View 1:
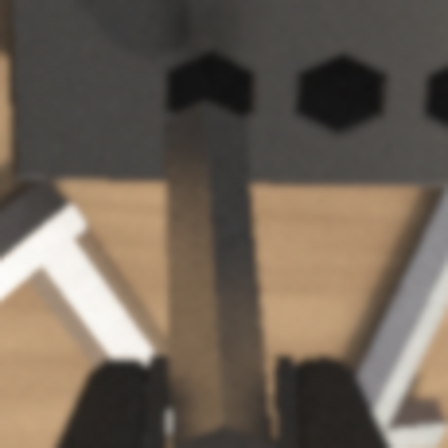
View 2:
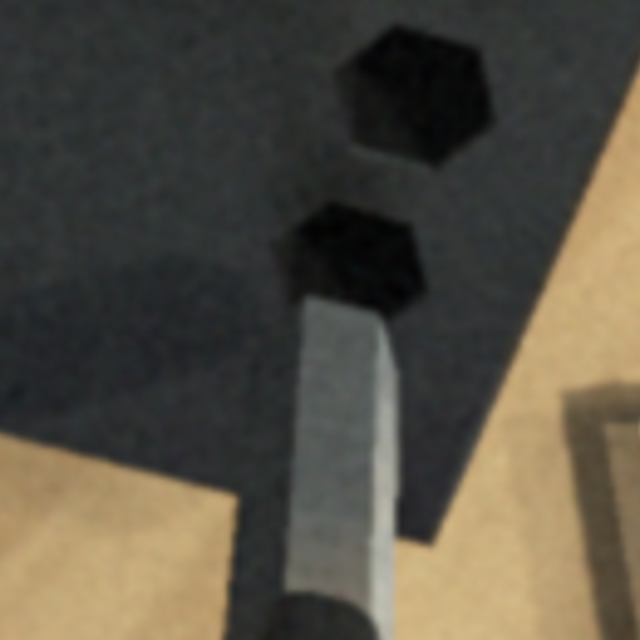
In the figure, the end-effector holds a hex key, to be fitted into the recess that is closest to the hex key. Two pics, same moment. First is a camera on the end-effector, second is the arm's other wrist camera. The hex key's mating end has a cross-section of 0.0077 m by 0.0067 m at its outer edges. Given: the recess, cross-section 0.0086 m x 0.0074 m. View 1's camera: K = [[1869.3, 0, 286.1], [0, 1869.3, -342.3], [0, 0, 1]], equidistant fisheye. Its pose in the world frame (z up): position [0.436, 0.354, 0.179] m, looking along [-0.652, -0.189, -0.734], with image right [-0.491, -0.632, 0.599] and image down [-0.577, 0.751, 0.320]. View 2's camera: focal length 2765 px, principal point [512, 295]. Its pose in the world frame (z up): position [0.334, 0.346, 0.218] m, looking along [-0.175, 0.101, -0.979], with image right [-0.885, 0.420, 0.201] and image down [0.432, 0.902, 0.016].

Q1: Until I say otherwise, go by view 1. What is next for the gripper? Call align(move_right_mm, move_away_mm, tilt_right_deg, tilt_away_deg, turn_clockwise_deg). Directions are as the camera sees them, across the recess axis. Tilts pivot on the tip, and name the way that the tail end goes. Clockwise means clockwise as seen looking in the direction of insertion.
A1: align(0.4, 0.8, -2, 0, 2)
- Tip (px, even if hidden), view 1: [204, 135]
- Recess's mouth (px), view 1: [210, 93]
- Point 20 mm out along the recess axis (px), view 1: [209, 241]
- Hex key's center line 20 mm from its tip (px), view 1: [213, 295]
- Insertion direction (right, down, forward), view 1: [-0.03, -0.37, 0.93]
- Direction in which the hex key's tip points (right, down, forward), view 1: [-0.07, -0.37, 0.93]
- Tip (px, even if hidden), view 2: [324, 353]
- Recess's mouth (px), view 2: [347, 271]
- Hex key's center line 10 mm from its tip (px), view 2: [318, 468]
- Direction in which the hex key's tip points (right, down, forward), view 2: [-0.03, -0.54, 0.84]
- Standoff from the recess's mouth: 7 mm
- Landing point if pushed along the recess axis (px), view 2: [330, 273]
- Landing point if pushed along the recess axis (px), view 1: [205, 85]
